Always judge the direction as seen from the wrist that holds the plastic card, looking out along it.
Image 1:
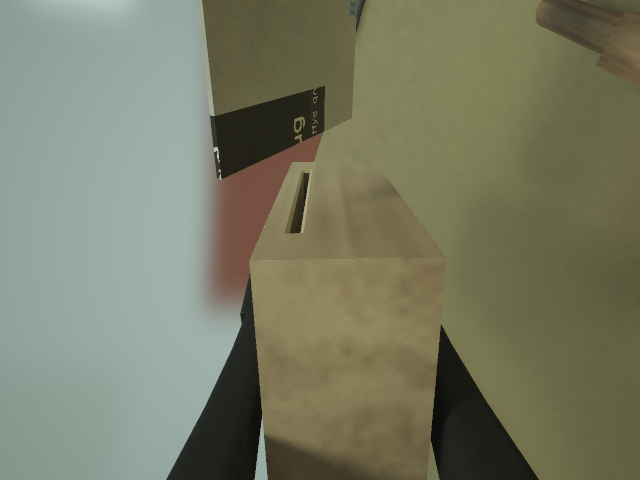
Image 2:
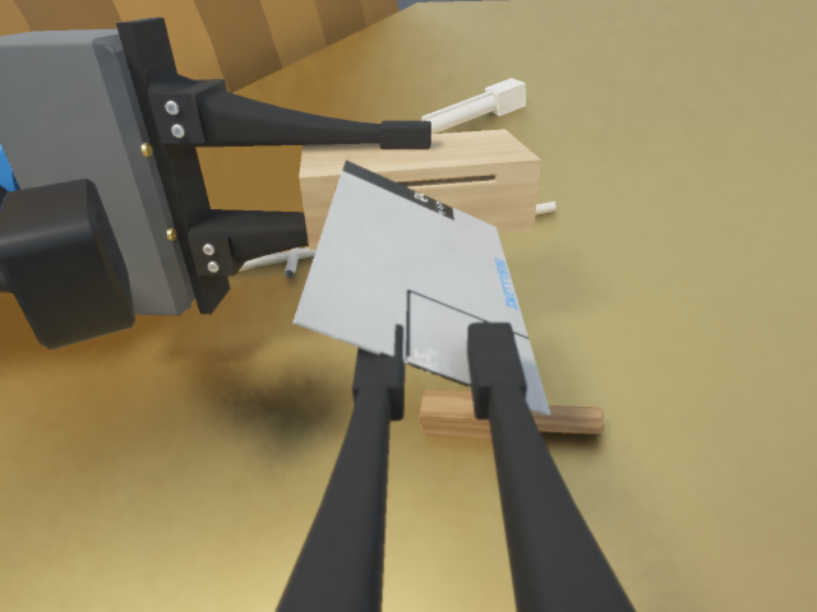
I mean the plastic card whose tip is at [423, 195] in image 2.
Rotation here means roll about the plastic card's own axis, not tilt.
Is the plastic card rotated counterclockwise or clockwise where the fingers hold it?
Clockwise
